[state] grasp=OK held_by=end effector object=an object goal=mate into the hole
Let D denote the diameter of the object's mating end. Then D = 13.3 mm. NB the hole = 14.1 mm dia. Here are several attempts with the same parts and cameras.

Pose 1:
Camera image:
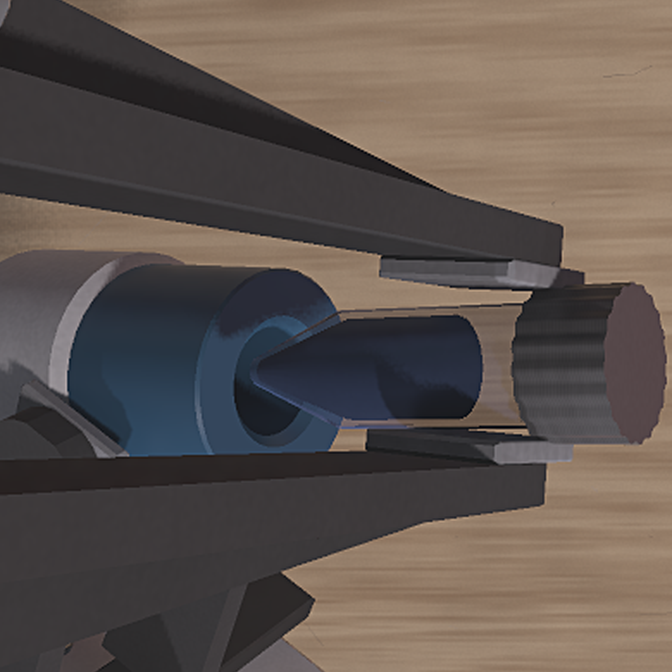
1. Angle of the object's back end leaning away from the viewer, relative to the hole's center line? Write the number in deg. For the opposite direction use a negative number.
4
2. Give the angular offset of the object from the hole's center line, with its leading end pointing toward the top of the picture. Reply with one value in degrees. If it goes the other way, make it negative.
-5
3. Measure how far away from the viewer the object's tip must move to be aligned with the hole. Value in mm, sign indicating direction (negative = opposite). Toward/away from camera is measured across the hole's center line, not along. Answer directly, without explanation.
14.9
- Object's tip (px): (259, 371)

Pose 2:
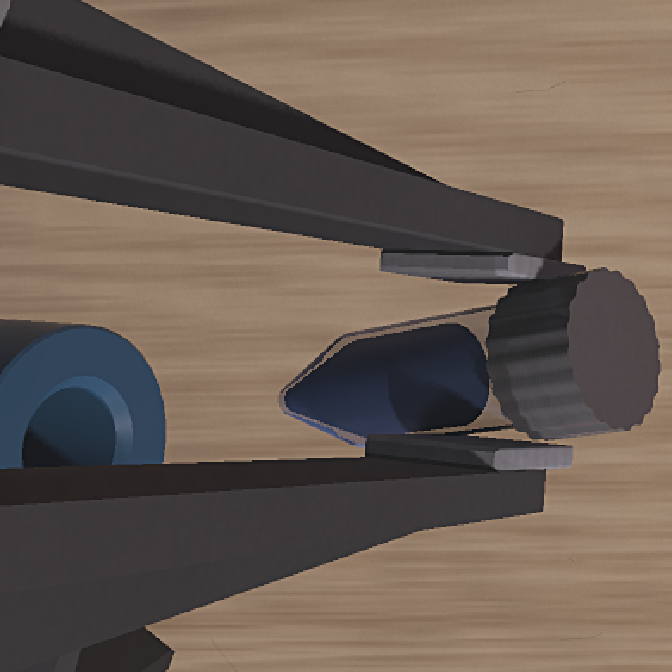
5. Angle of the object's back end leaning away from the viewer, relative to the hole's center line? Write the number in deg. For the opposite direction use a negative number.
-9
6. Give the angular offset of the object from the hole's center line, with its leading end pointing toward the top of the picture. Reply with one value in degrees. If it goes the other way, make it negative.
-10
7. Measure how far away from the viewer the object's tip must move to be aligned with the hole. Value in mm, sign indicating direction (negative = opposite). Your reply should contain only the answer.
-9.7
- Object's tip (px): (288, 400)
